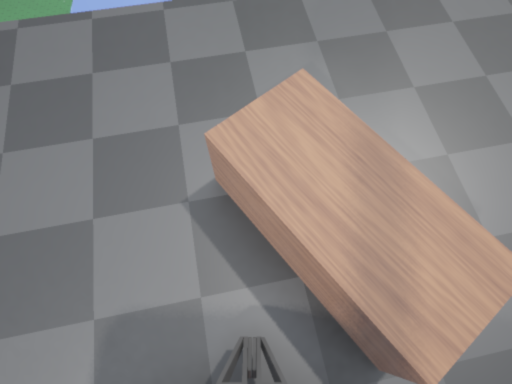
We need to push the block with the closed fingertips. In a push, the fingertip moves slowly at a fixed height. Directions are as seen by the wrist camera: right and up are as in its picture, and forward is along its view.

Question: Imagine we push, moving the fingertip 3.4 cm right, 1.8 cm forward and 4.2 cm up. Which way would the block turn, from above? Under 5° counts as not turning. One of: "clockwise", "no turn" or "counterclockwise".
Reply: no turn

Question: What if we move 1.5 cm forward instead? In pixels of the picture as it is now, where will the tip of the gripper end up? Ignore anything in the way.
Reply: (252, 324)

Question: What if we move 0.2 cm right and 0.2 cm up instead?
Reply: (256, 336)

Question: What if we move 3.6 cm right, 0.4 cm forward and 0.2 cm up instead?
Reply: (341, 331)
